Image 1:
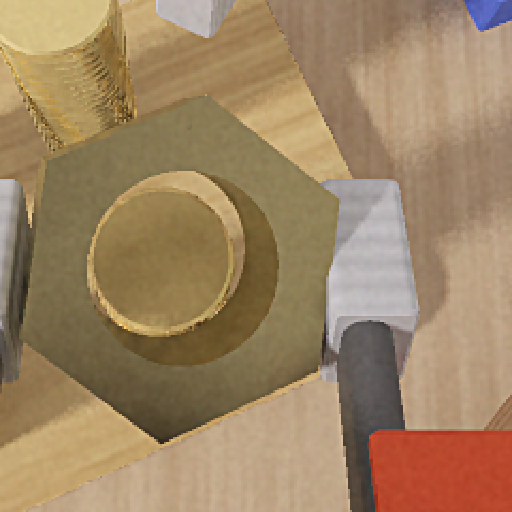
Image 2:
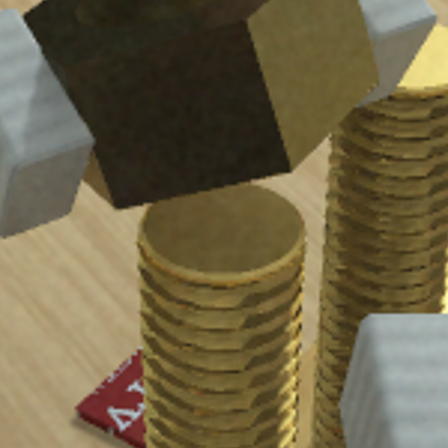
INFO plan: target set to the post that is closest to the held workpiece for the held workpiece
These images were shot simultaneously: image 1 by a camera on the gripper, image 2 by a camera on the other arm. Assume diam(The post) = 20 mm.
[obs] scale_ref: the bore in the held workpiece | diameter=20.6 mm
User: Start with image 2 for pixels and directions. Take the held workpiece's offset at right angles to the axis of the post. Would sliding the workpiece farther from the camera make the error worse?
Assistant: Yes
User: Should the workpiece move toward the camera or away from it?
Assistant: toward
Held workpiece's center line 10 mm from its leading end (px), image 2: (187,42)
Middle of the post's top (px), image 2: (221,224)
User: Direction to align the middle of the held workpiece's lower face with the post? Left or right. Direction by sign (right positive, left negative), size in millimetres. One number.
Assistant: +1
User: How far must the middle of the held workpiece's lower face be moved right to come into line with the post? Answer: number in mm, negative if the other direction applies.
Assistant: +1
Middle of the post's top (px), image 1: (161,258)
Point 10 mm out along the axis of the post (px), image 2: (222,153)
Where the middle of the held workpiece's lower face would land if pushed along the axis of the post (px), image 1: (164,266)
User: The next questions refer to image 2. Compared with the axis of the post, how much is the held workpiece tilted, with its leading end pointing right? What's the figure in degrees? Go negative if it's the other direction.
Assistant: +16
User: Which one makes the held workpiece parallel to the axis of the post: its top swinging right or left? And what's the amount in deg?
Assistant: Right, 16°
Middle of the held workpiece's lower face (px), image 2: (213,122)
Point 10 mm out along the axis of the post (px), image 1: (159,246)
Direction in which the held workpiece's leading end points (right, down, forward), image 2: [0.33, 0.85, 0.41]
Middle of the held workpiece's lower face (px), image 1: (161,250)
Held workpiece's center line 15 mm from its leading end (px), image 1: (181,265)
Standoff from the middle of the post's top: 14 mm
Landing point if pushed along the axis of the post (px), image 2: (213,221)
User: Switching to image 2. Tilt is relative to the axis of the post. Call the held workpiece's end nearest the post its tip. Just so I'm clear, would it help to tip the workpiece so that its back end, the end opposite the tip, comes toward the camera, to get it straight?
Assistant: Yes
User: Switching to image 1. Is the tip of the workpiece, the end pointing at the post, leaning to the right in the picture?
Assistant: No
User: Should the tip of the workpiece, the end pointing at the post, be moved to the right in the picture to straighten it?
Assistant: Yes
